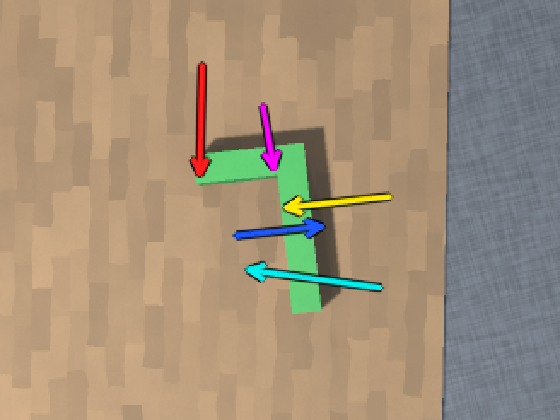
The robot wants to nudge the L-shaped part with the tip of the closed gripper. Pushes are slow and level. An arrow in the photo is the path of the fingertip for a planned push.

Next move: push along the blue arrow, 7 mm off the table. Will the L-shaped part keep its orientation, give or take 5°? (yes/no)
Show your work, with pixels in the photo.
The push goes from (236, 235) to (321, 226).
In the photo, it goes mostly right.
The center of mass is at (278, 208).
The push's line passes below the center of mass.
Pushing right, below the center of mass, turns it counterclockwise.
Answer: no
